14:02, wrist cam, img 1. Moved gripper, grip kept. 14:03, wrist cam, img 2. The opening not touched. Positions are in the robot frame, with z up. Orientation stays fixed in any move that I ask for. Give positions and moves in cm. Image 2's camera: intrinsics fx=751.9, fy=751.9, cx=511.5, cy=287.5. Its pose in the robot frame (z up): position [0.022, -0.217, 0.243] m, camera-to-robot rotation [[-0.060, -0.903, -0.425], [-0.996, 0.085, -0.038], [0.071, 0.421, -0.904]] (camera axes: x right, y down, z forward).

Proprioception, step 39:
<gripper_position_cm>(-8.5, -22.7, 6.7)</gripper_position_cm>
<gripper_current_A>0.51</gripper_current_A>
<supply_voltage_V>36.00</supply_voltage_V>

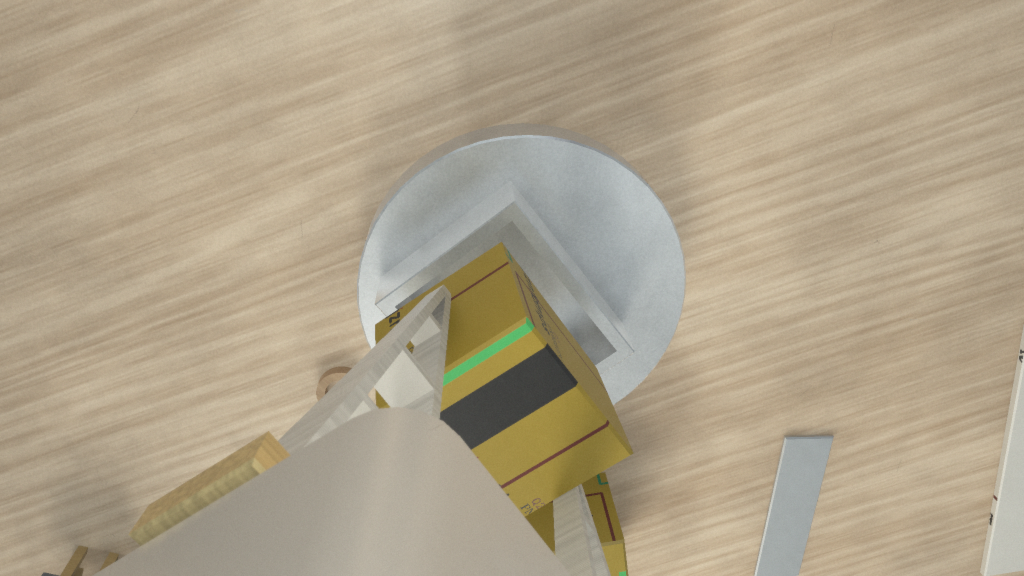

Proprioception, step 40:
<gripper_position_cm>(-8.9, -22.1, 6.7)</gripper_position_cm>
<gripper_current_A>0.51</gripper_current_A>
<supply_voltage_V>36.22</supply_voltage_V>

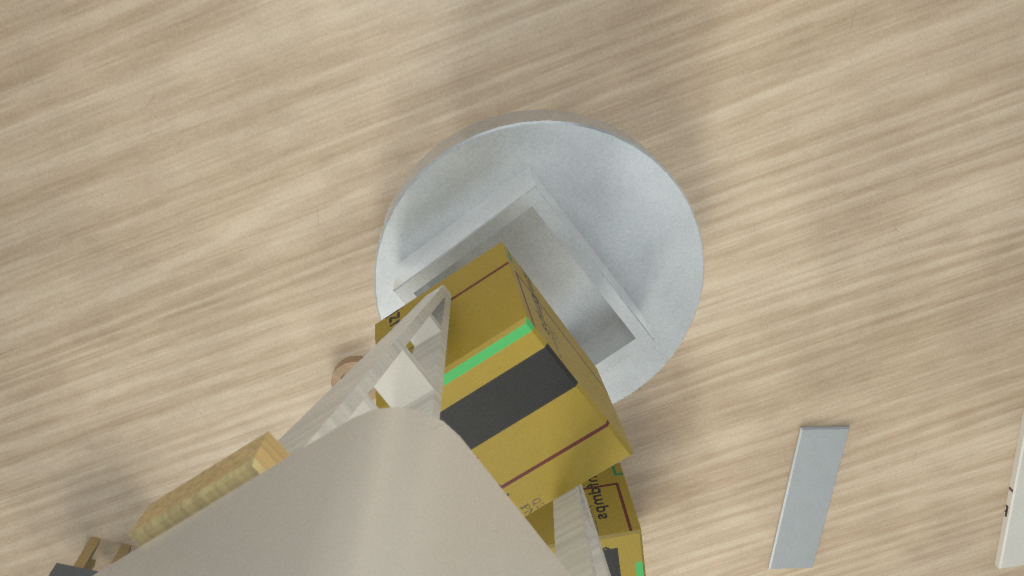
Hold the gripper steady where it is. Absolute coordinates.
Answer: (-8.9, -22.1, 6.7)
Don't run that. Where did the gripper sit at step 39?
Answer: (-8.5, -22.7, 6.7)
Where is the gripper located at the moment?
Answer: (-8.9, -22.1, 6.7)
